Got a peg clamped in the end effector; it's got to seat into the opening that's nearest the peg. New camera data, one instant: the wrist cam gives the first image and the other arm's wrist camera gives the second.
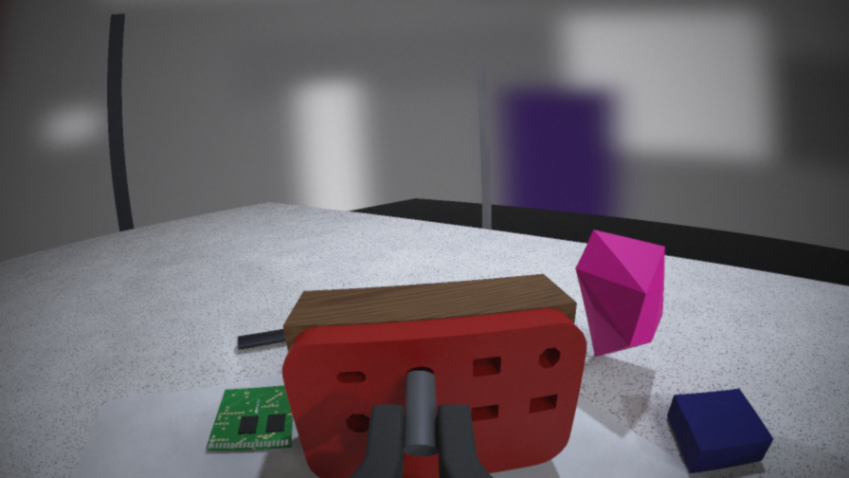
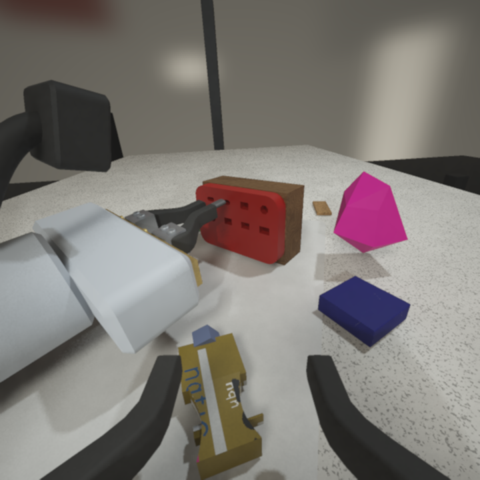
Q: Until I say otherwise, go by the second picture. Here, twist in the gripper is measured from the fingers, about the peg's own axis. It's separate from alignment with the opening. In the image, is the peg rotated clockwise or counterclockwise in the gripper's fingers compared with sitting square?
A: clockwise
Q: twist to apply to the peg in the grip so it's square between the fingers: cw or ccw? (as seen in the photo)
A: ccw
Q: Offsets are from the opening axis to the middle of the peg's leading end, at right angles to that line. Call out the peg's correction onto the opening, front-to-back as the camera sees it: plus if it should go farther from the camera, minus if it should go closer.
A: +1.0 mm
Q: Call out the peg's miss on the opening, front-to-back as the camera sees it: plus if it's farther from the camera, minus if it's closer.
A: -1.0 mm
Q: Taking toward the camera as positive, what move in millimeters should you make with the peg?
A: -1.0 mm
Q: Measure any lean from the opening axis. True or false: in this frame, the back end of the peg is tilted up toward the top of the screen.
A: False
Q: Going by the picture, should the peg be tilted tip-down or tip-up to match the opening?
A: tip-down
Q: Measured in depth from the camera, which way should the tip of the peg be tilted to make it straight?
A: Away from the camera
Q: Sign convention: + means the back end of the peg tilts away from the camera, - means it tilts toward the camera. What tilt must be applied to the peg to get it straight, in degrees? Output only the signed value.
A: -6
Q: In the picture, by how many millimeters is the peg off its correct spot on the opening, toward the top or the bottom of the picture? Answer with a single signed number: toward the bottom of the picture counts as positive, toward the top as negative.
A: -2.0 mm
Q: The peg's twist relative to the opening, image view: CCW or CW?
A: CW
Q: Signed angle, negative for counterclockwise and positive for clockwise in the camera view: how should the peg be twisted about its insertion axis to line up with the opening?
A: -9°
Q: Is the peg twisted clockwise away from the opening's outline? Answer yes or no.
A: Yes
